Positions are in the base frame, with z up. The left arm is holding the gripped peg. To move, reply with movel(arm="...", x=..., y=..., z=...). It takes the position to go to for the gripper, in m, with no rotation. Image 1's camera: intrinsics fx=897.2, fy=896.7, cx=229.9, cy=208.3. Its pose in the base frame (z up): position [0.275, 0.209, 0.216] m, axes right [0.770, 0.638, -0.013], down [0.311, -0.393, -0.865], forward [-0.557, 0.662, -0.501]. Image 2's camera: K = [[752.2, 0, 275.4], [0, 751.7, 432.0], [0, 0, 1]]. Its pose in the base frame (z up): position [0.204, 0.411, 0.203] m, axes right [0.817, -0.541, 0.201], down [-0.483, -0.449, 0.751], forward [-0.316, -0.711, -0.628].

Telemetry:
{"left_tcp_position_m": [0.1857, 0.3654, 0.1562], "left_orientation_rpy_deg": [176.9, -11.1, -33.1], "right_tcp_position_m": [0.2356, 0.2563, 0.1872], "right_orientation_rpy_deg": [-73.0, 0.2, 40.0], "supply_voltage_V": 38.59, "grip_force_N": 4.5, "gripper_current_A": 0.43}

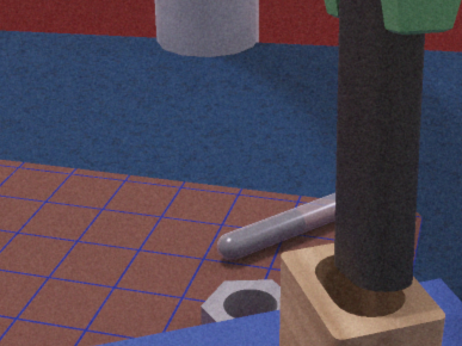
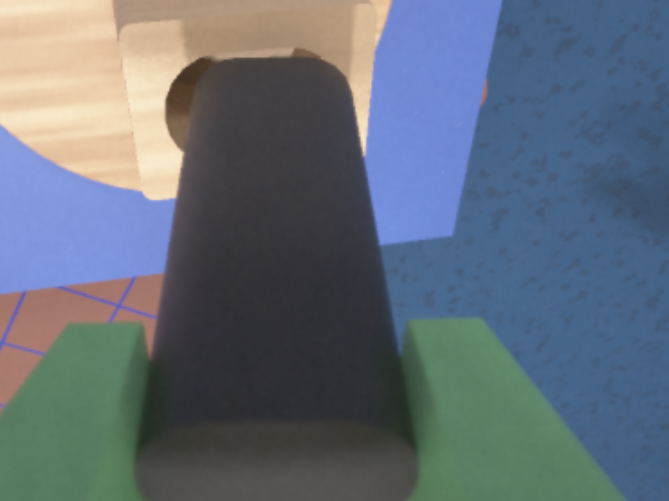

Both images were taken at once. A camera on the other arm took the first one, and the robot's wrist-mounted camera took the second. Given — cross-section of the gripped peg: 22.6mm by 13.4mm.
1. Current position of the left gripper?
[0.1857, 0.3654, 0.1562]
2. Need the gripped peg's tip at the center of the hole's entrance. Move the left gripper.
movel(arm="left", x=0.1829, y=0.3648, z=0.1522)
